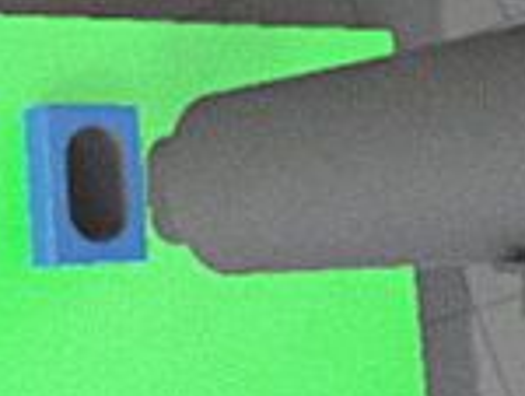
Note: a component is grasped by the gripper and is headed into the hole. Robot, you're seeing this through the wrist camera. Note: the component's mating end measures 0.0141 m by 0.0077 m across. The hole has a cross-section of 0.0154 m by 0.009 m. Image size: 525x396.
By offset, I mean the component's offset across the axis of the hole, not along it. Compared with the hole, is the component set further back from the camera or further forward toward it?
Further back
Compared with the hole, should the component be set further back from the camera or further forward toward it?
Further forward
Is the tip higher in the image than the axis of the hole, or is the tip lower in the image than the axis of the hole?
Lower
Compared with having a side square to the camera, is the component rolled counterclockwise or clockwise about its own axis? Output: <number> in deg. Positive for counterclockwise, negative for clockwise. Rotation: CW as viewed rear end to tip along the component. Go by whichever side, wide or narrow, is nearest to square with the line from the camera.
-5.3
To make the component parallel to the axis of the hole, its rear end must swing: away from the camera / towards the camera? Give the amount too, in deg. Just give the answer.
Towards, 10.1°
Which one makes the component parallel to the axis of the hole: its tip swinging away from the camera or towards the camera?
Away
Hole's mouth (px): [97, 183]
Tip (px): [168, 191]
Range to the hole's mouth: 16.2 cm
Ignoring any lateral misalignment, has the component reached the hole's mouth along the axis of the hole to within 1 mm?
No
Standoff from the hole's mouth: 10.1 mm
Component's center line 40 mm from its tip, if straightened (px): [404, 157]
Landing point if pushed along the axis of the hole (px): [125, 197]
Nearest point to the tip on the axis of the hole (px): [139, 176]
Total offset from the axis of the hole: 4.5 mm
